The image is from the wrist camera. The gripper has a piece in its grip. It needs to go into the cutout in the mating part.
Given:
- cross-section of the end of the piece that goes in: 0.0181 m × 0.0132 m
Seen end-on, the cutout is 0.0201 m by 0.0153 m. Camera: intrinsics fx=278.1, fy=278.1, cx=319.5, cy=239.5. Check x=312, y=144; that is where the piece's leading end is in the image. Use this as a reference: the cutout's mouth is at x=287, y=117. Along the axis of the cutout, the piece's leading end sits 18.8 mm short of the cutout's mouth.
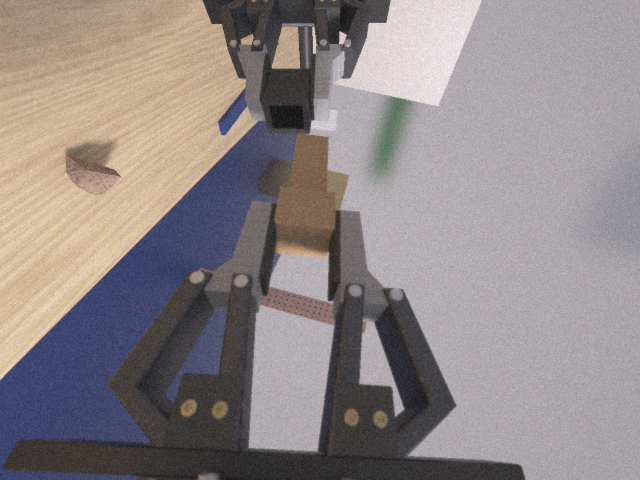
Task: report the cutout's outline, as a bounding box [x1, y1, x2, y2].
[268, 105, 304, 128]
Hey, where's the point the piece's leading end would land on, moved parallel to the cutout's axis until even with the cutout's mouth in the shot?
x=313, y=126
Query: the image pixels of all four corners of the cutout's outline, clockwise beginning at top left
x=268, y=105, x=302, y=105, x=304, y=128, x=272, y=128
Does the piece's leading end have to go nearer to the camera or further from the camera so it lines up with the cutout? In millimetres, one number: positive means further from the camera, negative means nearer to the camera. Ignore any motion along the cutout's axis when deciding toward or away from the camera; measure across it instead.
-2.2
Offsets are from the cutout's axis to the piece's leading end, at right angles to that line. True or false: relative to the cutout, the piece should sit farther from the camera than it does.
False
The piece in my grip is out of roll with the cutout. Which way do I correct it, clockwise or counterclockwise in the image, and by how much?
Counterclockwise, by 7°.
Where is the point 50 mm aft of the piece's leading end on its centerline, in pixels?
x=306, y=208
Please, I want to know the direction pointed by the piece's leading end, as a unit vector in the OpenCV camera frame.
[0.04, -0.82, 0.57]
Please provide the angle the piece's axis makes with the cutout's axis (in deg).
0 degrees
